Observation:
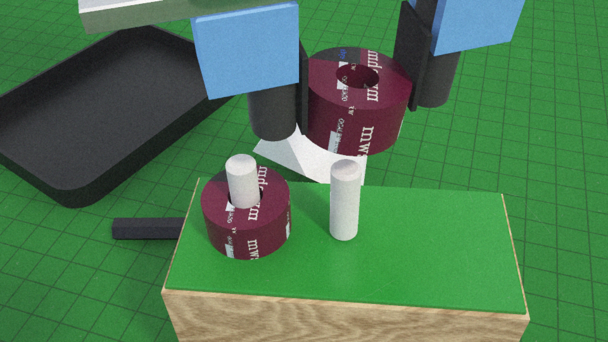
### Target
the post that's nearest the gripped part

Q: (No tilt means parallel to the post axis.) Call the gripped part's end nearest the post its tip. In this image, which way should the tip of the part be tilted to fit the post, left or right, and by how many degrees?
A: Right, 6.7 degrees
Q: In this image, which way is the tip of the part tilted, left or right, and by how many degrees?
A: Left, 6.7 degrees
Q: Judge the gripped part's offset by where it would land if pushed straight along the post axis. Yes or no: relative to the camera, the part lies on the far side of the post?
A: Yes
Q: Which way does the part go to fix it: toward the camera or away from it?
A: Toward the camera, 1.9 mm.
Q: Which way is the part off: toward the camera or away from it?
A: Away from the camera, 1.9 mm.
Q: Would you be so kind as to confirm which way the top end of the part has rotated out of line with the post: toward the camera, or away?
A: Away
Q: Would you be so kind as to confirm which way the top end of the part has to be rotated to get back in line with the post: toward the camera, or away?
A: Toward
